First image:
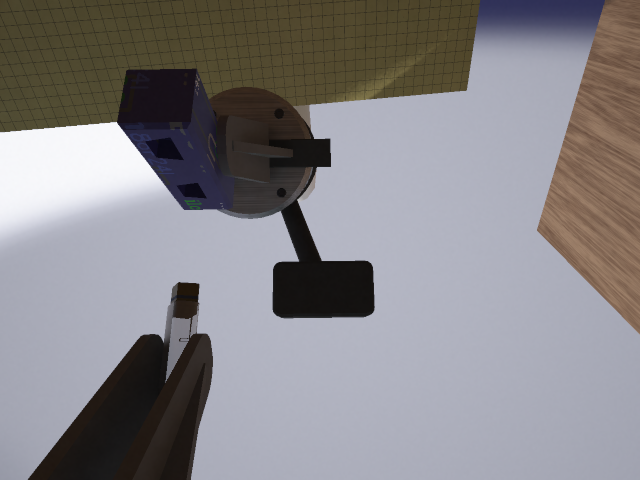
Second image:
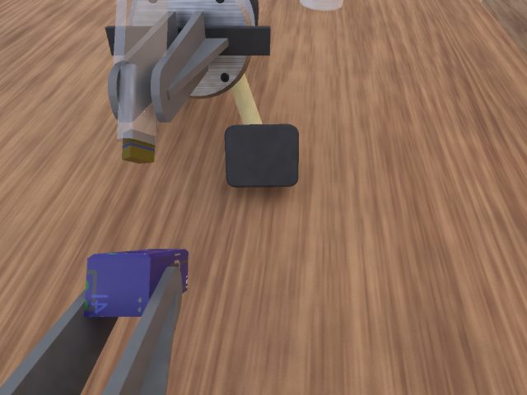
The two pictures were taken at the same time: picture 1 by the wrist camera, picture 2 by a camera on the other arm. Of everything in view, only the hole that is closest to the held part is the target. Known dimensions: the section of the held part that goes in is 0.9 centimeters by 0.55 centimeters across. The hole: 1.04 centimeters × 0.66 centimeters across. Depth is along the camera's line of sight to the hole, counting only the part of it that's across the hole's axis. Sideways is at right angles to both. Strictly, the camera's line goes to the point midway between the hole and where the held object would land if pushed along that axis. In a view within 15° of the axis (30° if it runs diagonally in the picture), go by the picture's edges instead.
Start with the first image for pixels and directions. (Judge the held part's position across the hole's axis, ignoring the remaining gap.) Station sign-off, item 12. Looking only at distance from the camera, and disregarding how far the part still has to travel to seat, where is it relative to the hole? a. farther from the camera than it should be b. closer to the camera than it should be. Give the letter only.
a
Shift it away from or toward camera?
Toward
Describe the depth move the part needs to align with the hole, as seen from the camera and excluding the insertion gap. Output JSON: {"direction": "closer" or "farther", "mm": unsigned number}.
{"direction": "closer", "mm": 2.7}
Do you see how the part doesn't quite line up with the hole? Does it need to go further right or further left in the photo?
It needs to go further left.
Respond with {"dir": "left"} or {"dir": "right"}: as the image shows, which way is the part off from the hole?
{"dir": "right"}
